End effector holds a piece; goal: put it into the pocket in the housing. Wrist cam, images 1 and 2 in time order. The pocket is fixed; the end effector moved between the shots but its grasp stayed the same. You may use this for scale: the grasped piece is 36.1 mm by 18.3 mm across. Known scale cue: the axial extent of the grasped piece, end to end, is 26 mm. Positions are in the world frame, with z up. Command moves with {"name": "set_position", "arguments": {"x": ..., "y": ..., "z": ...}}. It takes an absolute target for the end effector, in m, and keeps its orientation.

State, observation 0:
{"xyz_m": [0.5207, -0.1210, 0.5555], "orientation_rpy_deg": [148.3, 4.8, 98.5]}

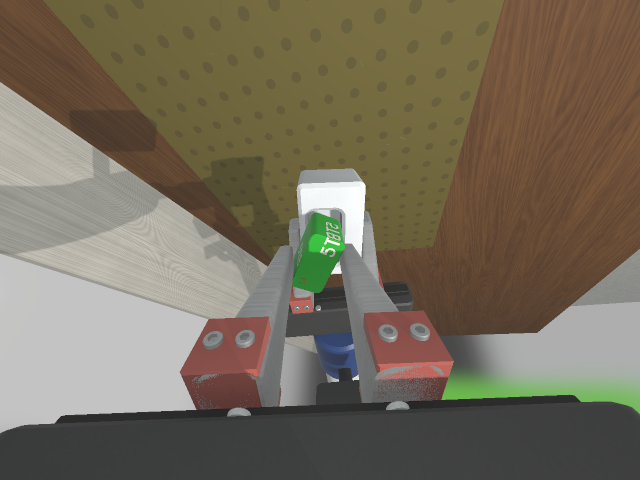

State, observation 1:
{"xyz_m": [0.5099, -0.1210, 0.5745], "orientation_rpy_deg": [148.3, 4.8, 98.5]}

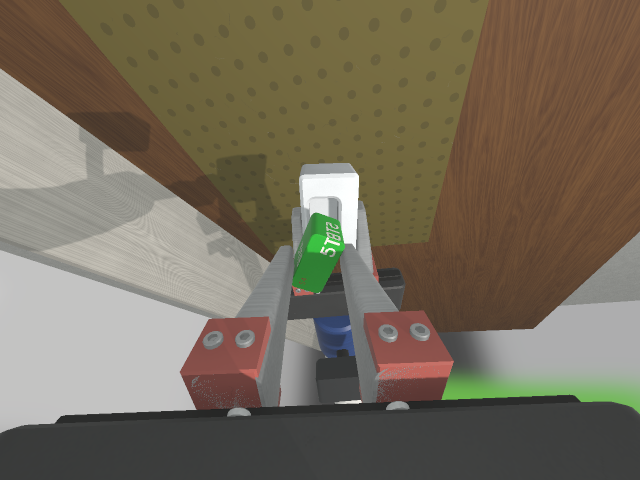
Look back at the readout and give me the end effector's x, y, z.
[0.5099, -0.1210, 0.5745]
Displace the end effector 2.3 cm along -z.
{"name": "set_position", "arguments": {"x": 0.5099, "y": -0.1210, "z": 0.5515}}
